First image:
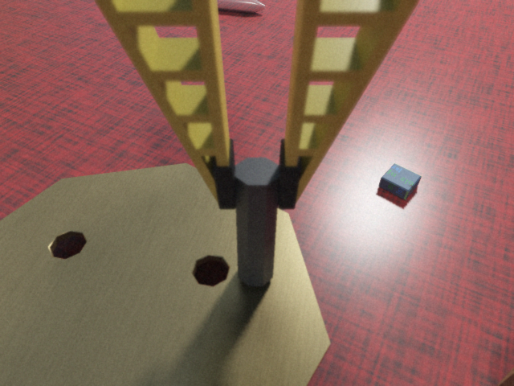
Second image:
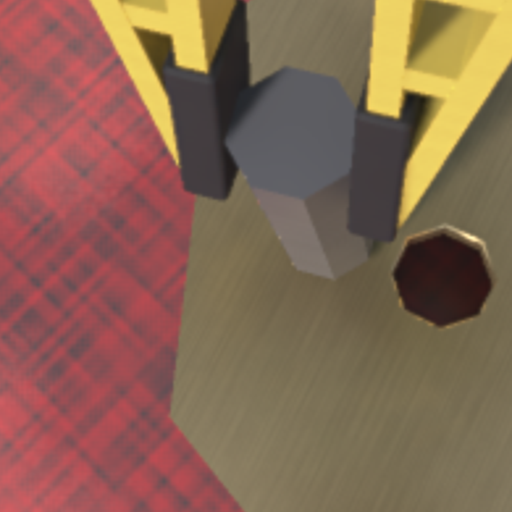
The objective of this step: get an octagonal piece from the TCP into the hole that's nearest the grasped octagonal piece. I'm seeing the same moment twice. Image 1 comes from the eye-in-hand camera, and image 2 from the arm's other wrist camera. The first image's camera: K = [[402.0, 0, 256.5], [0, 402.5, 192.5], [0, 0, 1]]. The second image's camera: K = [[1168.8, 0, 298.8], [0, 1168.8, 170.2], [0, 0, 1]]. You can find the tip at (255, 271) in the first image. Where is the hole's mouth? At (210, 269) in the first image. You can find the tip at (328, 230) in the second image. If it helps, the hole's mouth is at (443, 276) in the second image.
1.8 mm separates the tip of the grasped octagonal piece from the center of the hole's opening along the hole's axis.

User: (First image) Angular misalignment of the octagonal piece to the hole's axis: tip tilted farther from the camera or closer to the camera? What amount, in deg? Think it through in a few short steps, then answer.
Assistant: Tip at (255, 271)
30 mm back along its center line: (256, 216)
If it were straight, that would be at (255, 221)
The difference has a component of 4.7 px farther from the camera
At about 2.28 px/mm, that's 4.7 / 2.28 = 2.1 mm
Its upper end leans asin(2.1 / 30) = 4° that way, so its tip points closer to the camera
So: closer, 4°

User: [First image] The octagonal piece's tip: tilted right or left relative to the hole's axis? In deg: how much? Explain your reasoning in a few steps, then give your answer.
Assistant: Tip at (255, 271)
30 mm back along its center line: (256, 216)
If it were straight, that would be at (255, 221)
The difference has a component of 2.0 px right
At about 2.97 px/mm, that's 2.0 / 2.97 = 0.7 mm
Its upper end leans asin(0.7 / 30) = 1° that way, so its tip points left
So: left, 1°

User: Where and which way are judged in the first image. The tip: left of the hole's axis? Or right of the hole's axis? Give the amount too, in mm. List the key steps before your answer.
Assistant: Tip at (255, 271), hole at (210, 269)
Gap along the axis ≈ 1.8 mm
Pushed straight in, it lands at (255, 274)
Its miss has a component of 44.2 px right
Scale that way ≈ 2.55 px/mm
Offset = 44.2 / 2.55 = 17.3 mm
So: right, 17.3 mm

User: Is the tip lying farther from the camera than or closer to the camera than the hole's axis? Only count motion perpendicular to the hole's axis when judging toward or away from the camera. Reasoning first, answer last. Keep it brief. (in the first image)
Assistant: The first image: tip at (255, 271), hole at (210, 269)
The second image: tip at (328, 230), hole at (443, 276)
Let g be the gap along the axis, d the offset away from the first image's camera, and s the offset to the right in the first image
s ≈ 17.3 mm
In the first image it looks -3.6 mm out along the axis: 0.56 g + 0.83 d - 0.08 s = -3.6
In the second image it looks 2.5 mm out along the axis: 0.23 g - 0.97 d - 0.1 s = 2.5
Solving: g = 1.9 mm, d = -3.9 mm
So: closer
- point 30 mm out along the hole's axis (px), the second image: (457, 218)
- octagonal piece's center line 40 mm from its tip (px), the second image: (302, 157)
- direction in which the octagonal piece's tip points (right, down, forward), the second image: [0.09, 0.25, 0.96]
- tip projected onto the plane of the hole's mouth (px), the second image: (328, 233)
